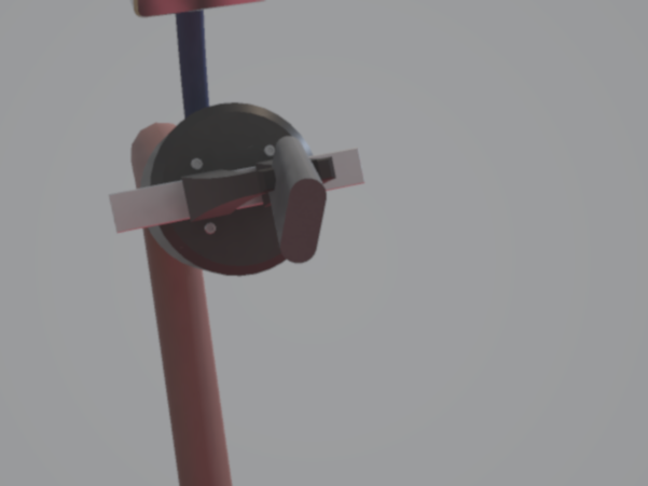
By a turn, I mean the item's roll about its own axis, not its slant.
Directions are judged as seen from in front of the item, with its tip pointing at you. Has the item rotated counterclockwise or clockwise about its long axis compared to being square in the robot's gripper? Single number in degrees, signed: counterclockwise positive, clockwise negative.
-18
